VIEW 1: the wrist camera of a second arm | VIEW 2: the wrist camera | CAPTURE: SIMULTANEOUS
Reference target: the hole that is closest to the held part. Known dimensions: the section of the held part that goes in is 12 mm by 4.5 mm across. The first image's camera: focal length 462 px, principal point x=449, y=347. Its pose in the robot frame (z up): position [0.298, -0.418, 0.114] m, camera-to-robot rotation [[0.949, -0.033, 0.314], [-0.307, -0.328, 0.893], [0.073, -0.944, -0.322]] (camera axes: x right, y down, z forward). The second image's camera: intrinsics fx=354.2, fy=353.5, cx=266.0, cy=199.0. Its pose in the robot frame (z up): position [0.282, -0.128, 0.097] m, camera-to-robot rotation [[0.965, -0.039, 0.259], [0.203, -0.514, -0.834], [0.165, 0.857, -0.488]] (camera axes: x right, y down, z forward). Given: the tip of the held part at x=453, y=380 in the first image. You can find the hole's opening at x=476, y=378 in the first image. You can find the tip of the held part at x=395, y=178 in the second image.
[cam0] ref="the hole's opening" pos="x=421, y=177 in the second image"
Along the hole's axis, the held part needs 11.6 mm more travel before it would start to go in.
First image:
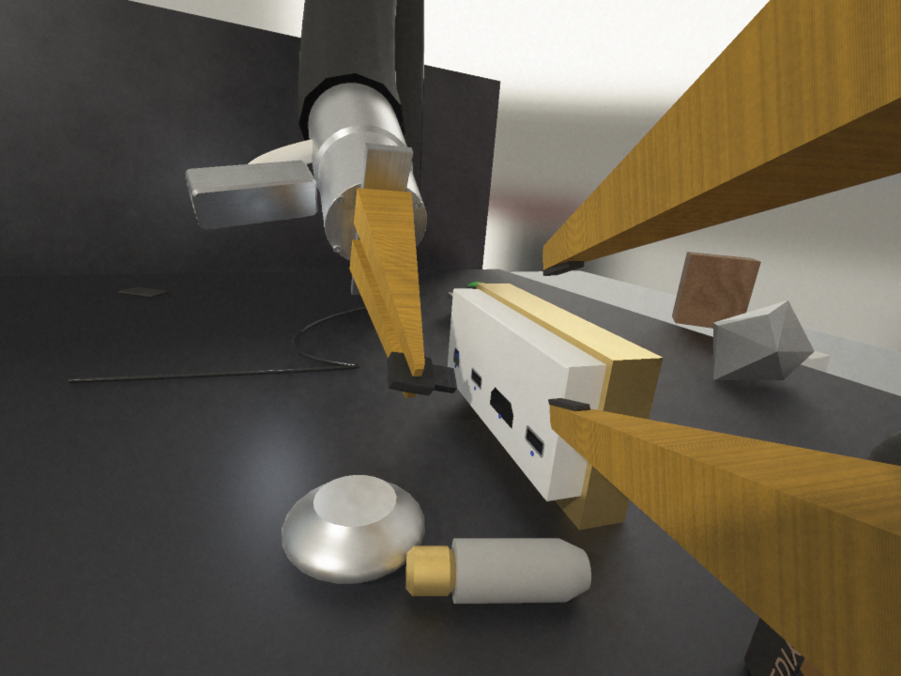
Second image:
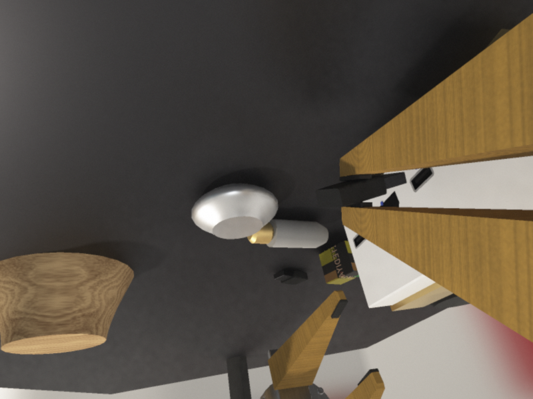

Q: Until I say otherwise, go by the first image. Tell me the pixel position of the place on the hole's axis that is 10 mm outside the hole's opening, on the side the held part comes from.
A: x=456, y=379
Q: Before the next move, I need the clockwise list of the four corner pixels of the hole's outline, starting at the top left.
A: x=472, y=369, x=481, y=378, x=480, y=388, x=471, y=377
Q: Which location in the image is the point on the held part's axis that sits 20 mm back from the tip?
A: x=414, y=373
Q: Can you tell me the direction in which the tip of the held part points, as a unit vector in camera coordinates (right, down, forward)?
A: [0.90, 0.18, 0.40]
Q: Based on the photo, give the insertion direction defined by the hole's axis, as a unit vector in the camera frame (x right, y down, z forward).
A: [0.95, -0.03, 0.31]
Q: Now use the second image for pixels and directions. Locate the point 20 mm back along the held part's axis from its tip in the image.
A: x=354, y=190
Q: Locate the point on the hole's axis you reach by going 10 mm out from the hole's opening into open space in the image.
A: x=399, y=177
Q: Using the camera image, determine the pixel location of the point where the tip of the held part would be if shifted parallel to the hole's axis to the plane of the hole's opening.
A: x=420, y=177
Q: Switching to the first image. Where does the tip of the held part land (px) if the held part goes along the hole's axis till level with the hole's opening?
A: x=476, y=379
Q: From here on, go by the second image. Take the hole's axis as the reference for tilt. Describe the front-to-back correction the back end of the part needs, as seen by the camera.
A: Leaning away from the camera
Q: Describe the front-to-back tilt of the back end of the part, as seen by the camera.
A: Leaning toward the camera
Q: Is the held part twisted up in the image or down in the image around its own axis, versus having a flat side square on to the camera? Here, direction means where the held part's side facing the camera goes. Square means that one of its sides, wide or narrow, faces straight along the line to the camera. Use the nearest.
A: Down
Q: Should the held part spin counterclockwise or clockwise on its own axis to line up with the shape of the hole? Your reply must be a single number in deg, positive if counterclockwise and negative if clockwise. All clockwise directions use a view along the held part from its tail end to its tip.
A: 31
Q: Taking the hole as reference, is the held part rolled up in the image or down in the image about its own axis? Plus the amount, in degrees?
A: 31° down
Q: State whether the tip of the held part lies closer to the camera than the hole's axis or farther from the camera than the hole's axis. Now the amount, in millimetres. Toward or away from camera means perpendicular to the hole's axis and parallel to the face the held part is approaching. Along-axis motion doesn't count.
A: 0.7 mm farther
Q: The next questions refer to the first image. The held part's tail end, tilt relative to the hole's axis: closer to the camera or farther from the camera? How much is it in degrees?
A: 7° closer
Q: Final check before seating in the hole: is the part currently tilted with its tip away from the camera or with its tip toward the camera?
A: It is tilted with its tip 7° away from the camera.
